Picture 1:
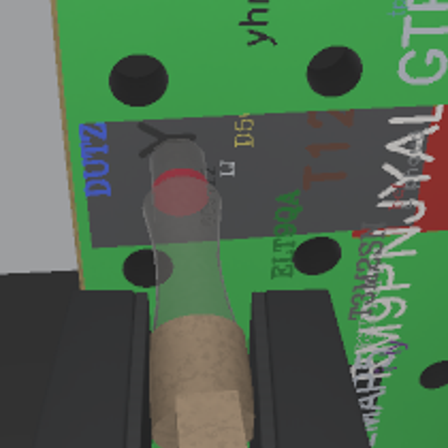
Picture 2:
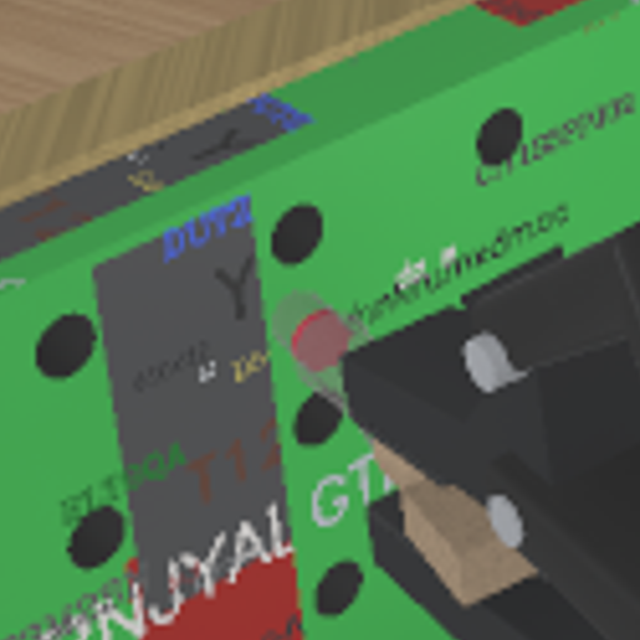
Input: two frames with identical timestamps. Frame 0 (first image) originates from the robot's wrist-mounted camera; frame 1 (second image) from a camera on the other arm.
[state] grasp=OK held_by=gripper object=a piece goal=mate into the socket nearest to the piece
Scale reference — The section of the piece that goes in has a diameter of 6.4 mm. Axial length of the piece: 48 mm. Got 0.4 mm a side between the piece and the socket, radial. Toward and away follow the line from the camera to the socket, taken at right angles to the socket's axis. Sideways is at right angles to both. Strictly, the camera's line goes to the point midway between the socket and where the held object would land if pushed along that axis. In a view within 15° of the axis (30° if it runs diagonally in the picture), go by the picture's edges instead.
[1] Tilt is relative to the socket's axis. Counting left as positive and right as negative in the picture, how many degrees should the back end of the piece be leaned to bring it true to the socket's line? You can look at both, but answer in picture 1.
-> -1.5°
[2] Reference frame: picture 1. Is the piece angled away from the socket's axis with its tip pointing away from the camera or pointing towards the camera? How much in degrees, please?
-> Towards, 9.2°
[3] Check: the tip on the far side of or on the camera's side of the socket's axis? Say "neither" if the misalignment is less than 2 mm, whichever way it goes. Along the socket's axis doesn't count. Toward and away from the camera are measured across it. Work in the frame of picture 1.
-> Far side
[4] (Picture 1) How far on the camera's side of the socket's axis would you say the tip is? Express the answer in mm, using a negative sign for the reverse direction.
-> -7
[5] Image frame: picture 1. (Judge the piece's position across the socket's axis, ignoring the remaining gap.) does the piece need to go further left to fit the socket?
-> yes
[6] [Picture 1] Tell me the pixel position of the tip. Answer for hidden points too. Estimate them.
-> (177, 157)
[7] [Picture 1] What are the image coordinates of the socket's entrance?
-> (138, 80)
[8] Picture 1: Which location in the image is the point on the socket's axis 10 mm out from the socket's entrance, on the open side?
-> (141, 122)
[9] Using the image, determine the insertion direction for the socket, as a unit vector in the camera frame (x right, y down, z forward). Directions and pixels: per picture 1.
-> [-0.12, -0.53, 0.84]
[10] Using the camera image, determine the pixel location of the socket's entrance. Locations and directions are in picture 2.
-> (297, 234)
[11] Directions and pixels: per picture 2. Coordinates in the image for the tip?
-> (296, 316)
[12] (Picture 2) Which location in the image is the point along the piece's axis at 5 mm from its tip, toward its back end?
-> (317, 337)
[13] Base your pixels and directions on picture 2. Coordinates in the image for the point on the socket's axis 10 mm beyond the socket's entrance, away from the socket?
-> (351, 268)
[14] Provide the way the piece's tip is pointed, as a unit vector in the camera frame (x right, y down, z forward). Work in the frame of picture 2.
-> [-0.52, -0.29, 0.80]
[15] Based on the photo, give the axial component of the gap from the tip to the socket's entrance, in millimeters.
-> 8 mm
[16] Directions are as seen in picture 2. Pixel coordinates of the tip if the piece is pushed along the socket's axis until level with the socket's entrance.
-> (254, 288)
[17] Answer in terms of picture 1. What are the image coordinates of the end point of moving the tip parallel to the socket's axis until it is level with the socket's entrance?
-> (172, 123)
